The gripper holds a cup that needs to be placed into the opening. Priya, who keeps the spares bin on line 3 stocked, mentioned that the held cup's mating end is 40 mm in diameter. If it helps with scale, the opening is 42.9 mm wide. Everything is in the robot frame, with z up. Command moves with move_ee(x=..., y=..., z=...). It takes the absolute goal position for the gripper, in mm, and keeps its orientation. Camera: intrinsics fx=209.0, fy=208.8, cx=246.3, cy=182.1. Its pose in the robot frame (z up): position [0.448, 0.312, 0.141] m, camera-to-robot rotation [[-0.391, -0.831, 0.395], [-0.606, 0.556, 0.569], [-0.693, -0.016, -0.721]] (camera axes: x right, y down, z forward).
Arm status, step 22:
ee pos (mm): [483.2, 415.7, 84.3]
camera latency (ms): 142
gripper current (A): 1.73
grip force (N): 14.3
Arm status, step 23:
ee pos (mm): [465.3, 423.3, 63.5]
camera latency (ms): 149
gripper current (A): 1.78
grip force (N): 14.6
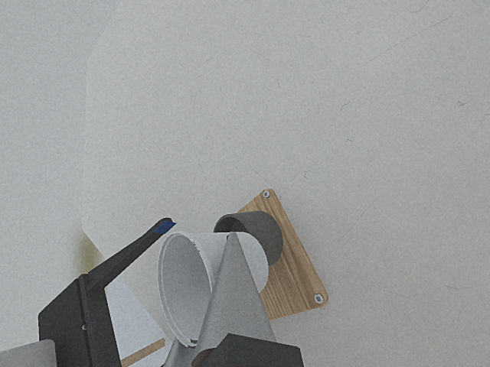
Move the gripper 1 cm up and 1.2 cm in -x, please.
move_ee(x=453.3, y=423.3, z=73.5)
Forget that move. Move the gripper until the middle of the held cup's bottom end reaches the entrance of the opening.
move_ee(x=480.6, y=434.8, z=59.3)
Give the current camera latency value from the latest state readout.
149 ms
